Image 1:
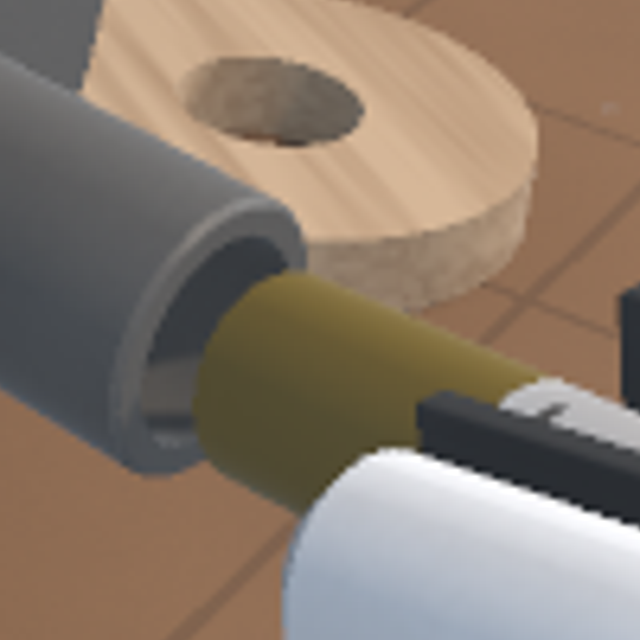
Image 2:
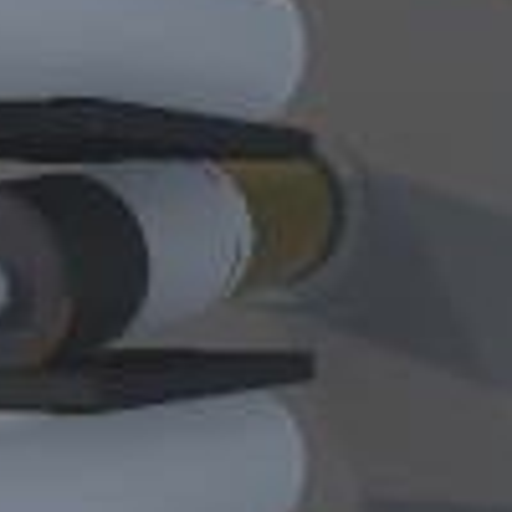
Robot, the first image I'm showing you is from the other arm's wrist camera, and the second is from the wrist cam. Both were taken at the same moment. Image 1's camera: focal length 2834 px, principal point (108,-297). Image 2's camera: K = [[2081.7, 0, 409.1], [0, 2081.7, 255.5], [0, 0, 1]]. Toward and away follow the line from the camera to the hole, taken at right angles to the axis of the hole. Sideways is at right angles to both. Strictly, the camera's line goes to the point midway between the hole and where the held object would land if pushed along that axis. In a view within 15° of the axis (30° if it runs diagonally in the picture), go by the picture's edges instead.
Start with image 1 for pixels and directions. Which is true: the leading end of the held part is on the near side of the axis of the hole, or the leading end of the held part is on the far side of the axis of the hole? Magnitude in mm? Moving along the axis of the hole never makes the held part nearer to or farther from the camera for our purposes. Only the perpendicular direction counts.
0 mm
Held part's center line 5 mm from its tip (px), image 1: (342,409)
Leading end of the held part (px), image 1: (271,375)
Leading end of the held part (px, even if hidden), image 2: (265,210)
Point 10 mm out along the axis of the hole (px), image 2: (251,200)
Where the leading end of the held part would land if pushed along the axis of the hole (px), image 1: (214,342)

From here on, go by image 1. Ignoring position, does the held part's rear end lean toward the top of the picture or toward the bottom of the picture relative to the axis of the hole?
Up
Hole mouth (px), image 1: (217,341)

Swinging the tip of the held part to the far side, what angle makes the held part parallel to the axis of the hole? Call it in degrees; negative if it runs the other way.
-14.6

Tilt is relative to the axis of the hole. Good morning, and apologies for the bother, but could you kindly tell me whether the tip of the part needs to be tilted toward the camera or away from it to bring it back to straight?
Toward

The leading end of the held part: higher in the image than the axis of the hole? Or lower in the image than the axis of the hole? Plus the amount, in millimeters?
0 mm
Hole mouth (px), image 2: (272,211)
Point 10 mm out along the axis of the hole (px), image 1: (379,434)
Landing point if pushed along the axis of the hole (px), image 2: (272,214)
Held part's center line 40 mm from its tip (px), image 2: (14,276)

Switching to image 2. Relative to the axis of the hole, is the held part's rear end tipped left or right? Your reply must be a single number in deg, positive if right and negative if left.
-11.4

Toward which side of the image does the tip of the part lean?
Right
